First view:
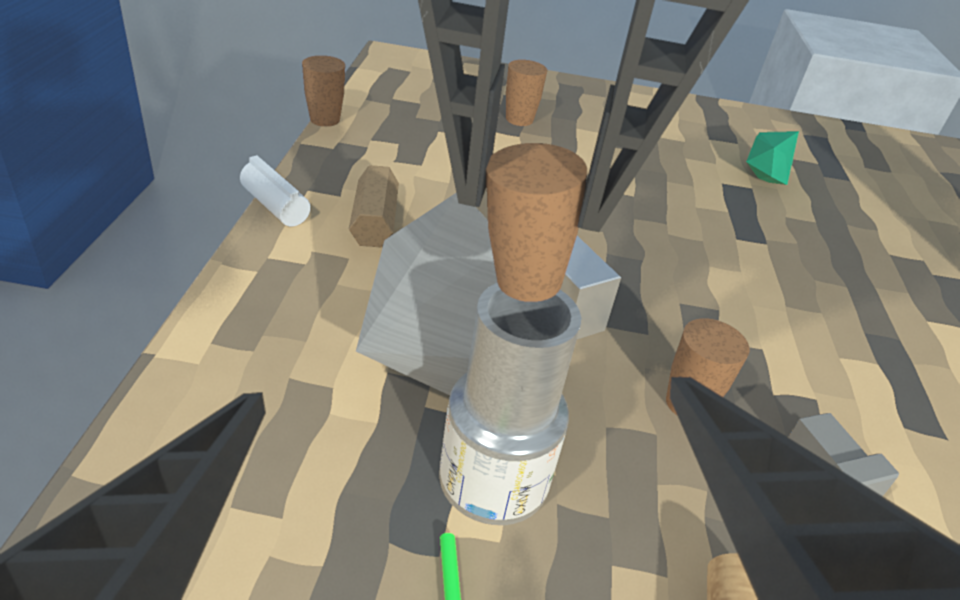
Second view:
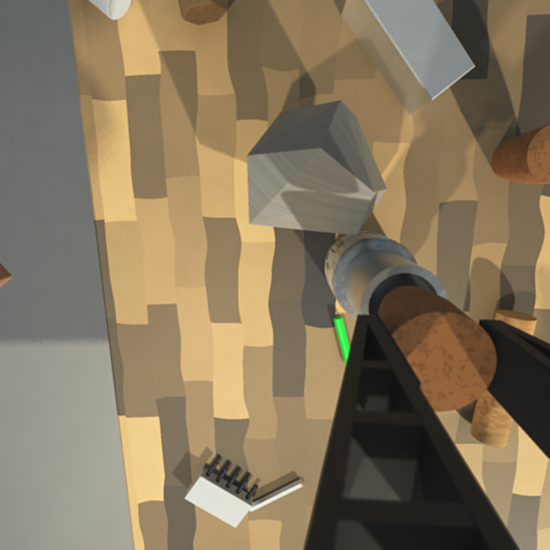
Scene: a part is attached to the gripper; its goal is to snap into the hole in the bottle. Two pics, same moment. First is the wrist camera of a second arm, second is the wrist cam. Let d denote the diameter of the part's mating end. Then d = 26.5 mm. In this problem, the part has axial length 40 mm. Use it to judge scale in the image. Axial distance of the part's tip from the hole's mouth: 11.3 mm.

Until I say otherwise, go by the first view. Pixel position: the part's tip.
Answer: (529, 280)
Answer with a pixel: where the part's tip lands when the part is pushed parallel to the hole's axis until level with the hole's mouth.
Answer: (523, 307)
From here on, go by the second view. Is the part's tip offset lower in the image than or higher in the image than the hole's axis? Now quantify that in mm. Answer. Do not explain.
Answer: higher, 1 mm
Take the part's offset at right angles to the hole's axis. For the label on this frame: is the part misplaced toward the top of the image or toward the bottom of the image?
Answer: Top
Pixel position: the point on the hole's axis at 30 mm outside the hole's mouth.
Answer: (432, 334)
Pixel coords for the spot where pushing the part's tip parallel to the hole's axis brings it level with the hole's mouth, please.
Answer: (398, 304)
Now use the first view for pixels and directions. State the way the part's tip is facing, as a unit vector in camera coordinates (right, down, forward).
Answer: [0.00, 0.76, 0.65]
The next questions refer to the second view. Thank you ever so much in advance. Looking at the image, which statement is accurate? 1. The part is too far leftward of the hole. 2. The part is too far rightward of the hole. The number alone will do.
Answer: 1
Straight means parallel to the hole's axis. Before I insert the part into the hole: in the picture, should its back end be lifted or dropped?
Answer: Lifted
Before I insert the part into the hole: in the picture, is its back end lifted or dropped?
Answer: Dropped
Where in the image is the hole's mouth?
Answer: (403, 307)
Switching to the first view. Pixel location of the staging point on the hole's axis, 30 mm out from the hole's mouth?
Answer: (545, 234)
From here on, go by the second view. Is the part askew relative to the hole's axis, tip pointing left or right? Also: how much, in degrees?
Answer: right, 6.2°
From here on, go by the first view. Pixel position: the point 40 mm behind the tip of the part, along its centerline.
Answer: (536, 168)
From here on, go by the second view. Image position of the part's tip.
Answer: (407, 312)
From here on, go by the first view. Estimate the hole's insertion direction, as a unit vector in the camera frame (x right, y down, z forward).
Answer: [-0.12, 0.76, 0.64]
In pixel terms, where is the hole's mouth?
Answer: (529, 311)
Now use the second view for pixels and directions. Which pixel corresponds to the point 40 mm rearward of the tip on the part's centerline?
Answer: (438, 363)
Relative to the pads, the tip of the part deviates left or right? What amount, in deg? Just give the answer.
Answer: right, 6.2°
